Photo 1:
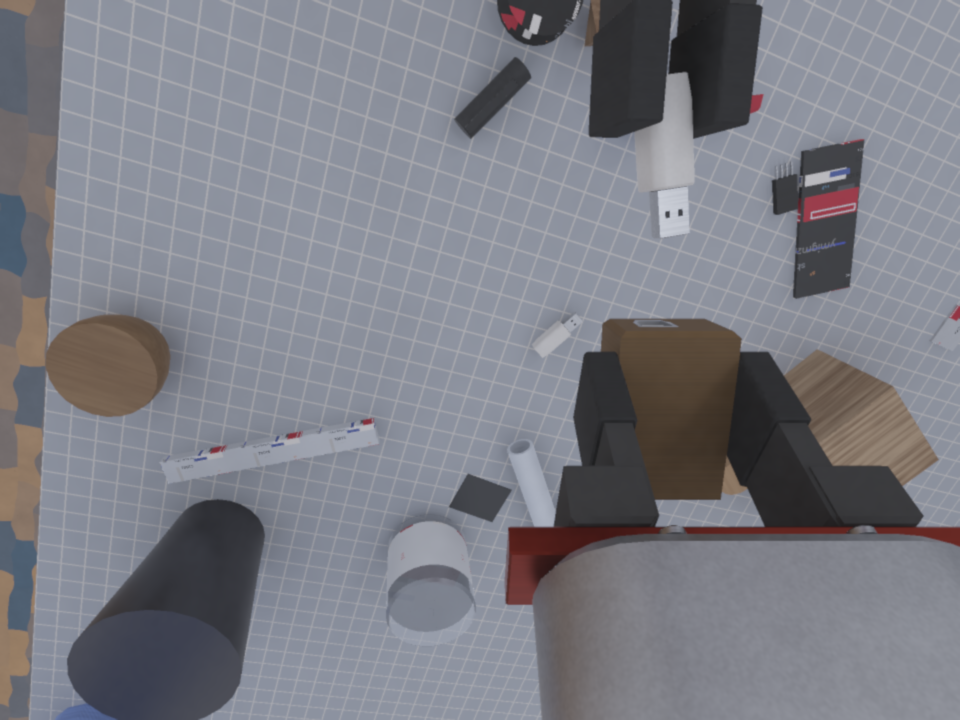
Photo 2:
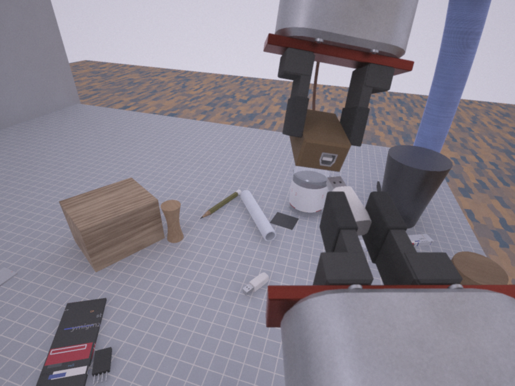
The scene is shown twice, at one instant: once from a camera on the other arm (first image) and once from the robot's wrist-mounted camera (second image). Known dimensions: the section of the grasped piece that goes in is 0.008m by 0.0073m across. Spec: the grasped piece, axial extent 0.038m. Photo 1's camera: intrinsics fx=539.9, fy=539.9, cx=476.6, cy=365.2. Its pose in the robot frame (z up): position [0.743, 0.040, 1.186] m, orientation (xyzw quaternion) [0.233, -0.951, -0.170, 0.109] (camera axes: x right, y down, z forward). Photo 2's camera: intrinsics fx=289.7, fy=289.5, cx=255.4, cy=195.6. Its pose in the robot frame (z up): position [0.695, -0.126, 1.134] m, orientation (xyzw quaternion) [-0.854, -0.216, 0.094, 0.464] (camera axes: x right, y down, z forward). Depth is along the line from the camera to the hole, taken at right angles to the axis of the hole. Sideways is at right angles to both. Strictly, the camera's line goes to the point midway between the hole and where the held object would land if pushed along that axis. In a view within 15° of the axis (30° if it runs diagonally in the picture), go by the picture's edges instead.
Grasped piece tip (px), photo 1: [667, 236]
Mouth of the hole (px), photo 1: [653, 323]
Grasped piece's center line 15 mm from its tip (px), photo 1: [665, 176]
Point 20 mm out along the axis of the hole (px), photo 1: [659, 249]
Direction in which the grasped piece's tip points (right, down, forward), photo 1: [0.15, 0.95, 0.27]
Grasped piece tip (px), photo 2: [332, 181]
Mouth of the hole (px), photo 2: [327, 159]
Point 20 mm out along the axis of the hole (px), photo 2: [334, 178]
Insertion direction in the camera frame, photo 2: [-0.01, -0.65, 0.76]
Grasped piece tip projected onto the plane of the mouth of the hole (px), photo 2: [324, 159]
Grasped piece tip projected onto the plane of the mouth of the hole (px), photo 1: [660, 323]
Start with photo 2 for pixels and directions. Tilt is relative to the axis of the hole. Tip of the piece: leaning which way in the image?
Left
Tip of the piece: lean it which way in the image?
Right
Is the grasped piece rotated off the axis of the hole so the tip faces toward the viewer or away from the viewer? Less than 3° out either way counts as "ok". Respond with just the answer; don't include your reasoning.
Toward
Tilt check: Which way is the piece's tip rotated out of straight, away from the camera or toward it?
The tip is rotated 4° toward the camera.
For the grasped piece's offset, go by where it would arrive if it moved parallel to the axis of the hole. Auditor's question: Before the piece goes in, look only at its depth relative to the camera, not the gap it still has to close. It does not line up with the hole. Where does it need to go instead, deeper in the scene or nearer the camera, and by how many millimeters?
Deeper in the scene, 1.1 mm
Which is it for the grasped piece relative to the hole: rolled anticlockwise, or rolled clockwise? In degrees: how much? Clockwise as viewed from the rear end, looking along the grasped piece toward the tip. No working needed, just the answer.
9° anticlockwise
